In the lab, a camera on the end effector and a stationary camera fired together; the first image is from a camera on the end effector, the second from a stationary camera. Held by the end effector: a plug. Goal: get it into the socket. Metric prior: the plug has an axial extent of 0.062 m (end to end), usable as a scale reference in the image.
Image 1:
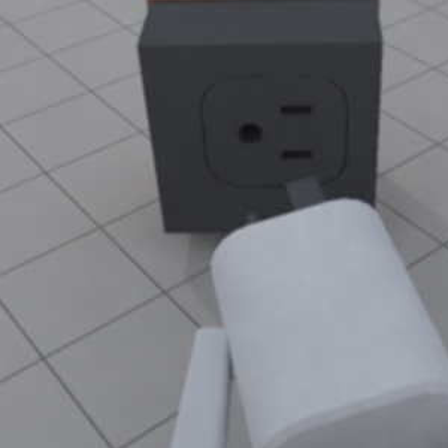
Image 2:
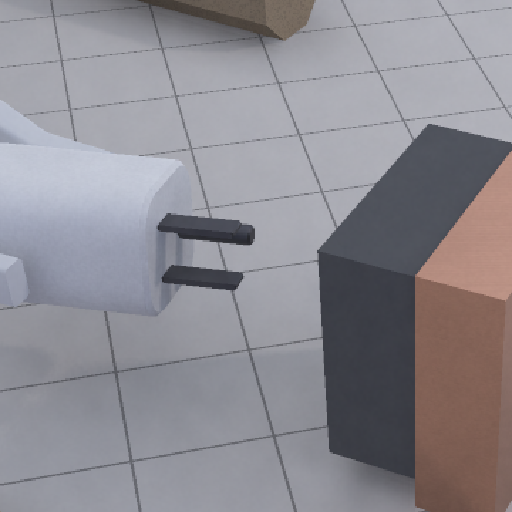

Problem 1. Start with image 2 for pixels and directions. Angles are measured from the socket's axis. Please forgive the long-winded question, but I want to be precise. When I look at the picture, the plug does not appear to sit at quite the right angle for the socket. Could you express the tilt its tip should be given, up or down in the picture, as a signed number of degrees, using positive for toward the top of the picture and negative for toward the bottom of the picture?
-9°
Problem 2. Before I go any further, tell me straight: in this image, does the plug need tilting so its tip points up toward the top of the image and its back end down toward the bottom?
No
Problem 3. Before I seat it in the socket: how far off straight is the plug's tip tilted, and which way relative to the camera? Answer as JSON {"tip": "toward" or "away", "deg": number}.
{"tip": "away", "deg": 10}
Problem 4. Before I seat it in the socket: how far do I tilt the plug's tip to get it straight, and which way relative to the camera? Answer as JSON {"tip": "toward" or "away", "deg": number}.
{"tip": "toward", "deg": 10}
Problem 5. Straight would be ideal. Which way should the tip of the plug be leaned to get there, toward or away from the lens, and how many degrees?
Toward the lens, 10°
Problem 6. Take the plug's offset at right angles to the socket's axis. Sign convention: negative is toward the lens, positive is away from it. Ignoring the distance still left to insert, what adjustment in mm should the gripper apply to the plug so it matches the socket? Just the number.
2.7
